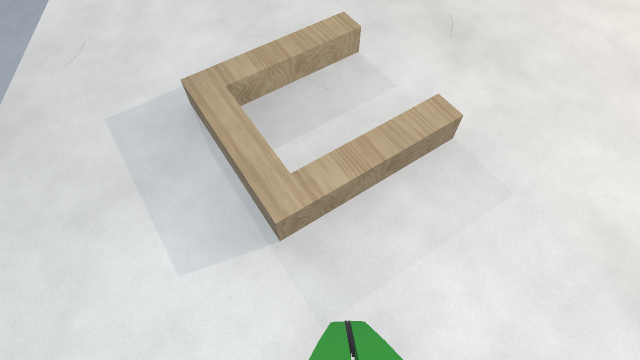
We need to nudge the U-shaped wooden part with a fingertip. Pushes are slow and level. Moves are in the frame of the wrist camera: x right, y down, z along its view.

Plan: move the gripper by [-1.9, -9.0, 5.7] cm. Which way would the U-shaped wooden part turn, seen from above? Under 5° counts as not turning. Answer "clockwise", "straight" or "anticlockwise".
straight

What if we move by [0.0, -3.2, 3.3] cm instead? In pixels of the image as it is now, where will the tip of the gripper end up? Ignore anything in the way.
[342, 229]
